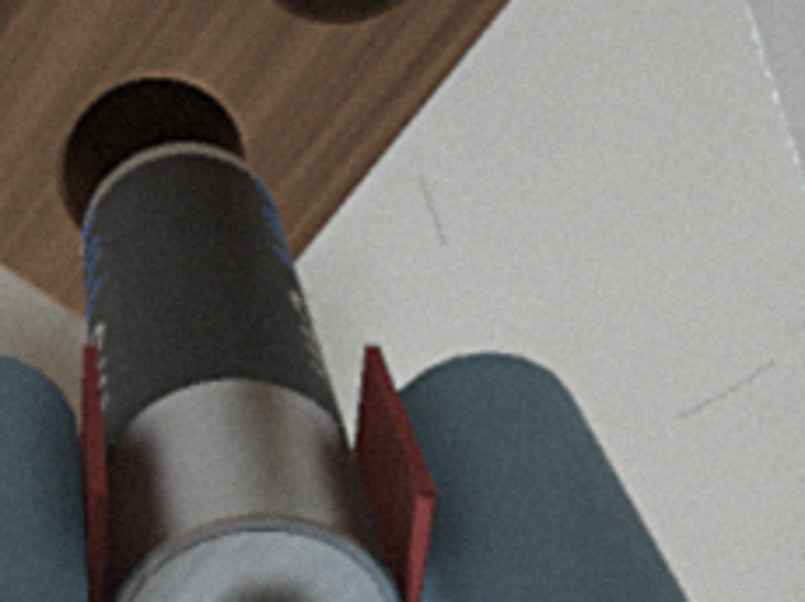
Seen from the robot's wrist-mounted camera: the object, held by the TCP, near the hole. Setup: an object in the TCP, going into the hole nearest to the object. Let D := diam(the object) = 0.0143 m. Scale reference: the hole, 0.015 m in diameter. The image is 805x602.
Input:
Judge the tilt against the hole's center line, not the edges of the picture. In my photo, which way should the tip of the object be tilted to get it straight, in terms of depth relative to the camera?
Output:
Away from the camera

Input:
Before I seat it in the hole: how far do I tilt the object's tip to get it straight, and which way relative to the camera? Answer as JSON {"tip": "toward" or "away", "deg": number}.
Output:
{"tip": "away", "deg": 4}

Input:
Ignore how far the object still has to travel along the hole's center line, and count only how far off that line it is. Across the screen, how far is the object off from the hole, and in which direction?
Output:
1 mm to the right

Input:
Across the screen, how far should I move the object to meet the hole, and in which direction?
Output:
1 mm to the left
